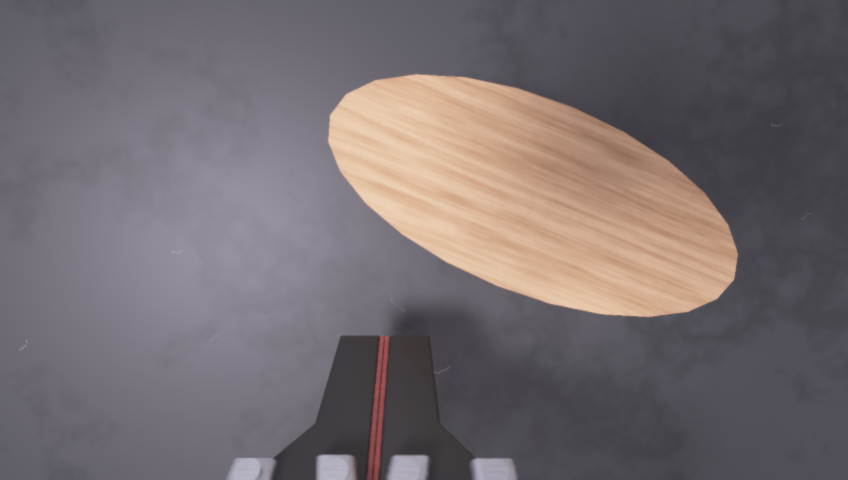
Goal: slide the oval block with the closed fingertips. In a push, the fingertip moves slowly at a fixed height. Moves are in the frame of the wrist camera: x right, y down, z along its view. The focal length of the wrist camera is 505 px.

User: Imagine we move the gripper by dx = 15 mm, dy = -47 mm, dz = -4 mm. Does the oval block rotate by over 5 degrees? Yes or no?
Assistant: Yes

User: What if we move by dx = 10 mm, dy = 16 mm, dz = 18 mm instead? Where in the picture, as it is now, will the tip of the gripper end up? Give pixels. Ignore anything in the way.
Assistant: (427, 394)
